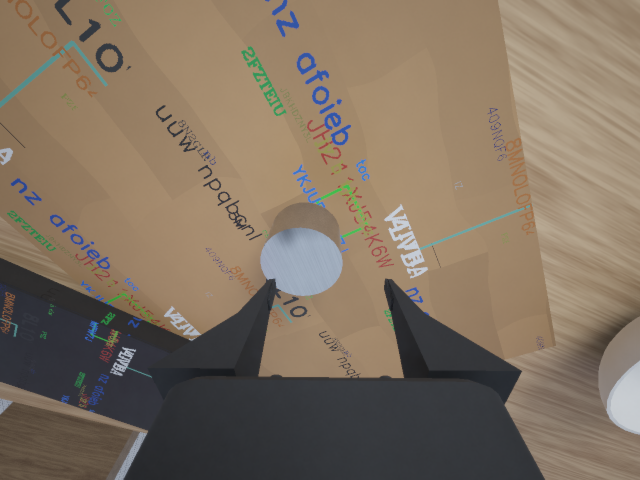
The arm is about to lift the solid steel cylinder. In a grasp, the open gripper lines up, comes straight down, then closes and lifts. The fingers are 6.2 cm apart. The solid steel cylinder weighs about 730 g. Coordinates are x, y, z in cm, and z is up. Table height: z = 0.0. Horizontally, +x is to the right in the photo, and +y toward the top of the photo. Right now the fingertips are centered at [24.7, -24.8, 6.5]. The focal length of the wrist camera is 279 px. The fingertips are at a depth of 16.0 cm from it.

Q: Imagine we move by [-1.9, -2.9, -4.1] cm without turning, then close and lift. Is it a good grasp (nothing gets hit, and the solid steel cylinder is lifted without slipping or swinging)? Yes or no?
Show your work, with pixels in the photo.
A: Open fingertips: [263, 280] and [345, 279]
Their height above the table: 2.5 cm
Way in: clear.
The fingers overlap it by 1.6 cm from their tips.
They meet a corner or a slope.
That's too steep for friction to hold.
Answer: No

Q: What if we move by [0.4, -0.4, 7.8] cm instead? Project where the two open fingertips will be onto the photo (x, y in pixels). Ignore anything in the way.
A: [249, 438] and [435, 441]

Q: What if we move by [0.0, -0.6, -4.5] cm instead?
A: [286, 251] and [372, 250]

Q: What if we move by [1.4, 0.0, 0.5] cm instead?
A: [299, 289] and [411, 289]

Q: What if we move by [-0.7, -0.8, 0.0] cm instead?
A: [264, 293] and [370, 293]
